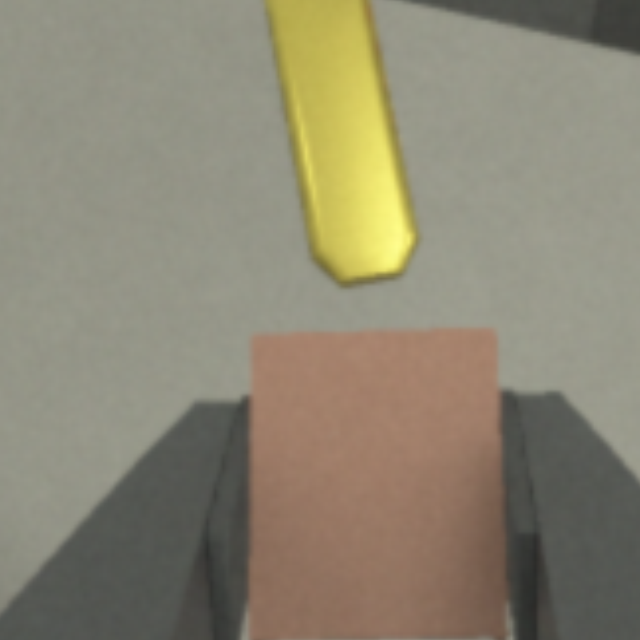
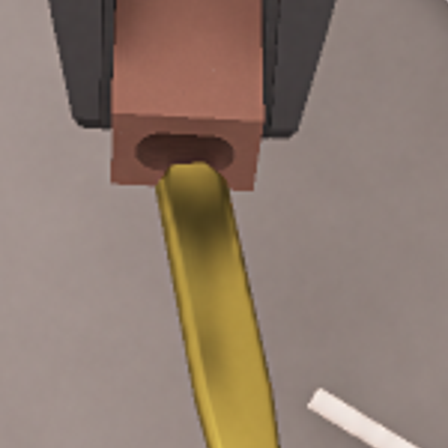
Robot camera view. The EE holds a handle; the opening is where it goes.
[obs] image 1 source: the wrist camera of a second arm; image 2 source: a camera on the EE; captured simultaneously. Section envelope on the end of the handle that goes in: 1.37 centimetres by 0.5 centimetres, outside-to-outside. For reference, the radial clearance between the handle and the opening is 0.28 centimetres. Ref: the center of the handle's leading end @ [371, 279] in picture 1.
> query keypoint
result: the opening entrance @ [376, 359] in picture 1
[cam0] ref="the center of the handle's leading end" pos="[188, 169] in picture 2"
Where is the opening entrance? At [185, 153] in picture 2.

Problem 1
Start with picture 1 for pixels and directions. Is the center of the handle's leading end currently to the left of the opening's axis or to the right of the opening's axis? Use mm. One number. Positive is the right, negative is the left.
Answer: -0.5

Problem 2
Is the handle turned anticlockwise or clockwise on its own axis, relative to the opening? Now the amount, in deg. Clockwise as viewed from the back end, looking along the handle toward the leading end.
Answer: 0°

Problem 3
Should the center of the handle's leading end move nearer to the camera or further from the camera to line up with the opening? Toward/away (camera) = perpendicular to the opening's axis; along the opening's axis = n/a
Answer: further

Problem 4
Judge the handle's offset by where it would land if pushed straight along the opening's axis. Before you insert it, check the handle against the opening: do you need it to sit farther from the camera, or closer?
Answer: Farther
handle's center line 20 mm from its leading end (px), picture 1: [343, 133]
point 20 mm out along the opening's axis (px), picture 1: [374, 210]
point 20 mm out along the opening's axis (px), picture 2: [184, 237]
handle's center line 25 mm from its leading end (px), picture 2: [210, 278]
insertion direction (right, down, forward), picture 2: [-0.01, -0.90, 0.44]
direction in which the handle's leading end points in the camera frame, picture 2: [-0.17, -0.89, 0.42]
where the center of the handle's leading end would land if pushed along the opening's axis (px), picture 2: [188, 134]
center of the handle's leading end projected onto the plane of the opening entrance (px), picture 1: [372, 344]
